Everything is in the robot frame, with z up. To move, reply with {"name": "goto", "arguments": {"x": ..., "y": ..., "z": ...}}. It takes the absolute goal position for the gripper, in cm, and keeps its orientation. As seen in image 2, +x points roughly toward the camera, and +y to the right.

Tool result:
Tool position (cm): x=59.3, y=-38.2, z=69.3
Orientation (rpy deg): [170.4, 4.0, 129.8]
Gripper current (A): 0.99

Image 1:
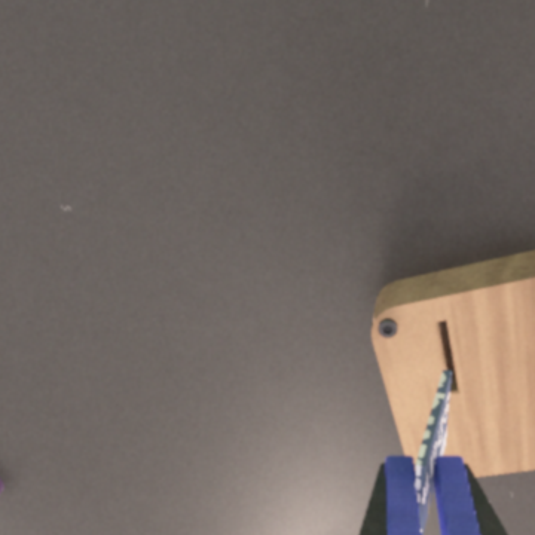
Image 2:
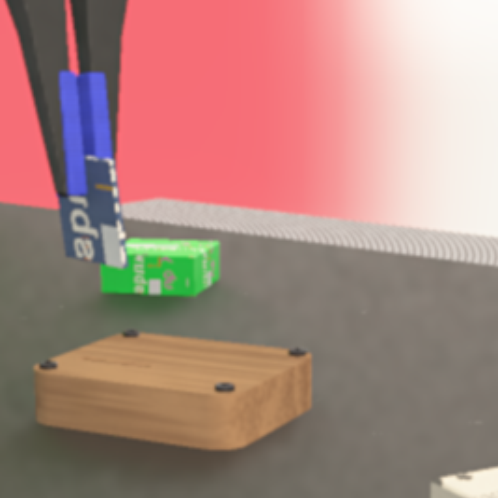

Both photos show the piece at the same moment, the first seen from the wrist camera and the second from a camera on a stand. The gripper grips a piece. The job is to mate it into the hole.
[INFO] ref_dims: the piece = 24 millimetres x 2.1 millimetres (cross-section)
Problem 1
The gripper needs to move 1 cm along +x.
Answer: {"name": "goto", "arguments": {"x": 60.3, "y": -38.2, "z": 69.3}}
